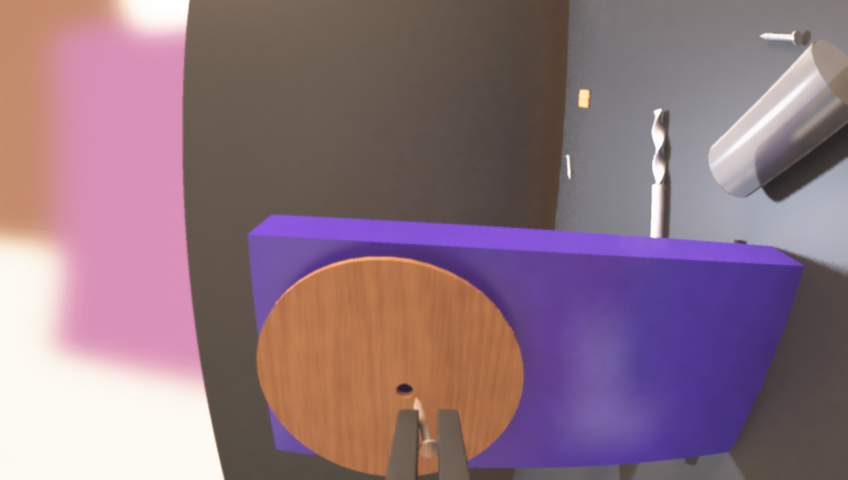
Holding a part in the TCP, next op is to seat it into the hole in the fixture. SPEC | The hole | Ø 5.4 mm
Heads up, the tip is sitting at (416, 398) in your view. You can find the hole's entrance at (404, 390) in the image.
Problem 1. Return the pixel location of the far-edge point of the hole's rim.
(404, 397)
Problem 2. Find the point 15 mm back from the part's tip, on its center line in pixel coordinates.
(423, 425)
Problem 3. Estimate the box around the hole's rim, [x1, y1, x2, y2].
[396, 384, 412, 397]
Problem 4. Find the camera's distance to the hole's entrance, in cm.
15.5 cm
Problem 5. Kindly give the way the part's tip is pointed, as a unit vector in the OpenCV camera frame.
[-0.14, -0.24, 0.96]
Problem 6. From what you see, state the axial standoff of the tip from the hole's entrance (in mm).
2.8
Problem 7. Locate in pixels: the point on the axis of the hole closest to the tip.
(404, 395)
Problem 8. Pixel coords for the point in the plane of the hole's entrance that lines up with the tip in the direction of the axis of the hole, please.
(416, 393)
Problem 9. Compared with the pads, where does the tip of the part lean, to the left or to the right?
Left
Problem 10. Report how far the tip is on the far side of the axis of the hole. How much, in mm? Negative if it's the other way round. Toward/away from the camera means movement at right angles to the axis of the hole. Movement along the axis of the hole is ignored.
0.5
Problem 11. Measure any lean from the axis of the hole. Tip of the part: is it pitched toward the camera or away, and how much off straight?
Away, 6°
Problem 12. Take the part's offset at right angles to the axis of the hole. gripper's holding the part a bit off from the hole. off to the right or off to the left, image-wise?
to the right
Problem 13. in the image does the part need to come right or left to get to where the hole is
left
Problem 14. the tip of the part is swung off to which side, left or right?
left
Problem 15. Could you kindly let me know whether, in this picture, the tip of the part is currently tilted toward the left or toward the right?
The tip is tilted toward the left.
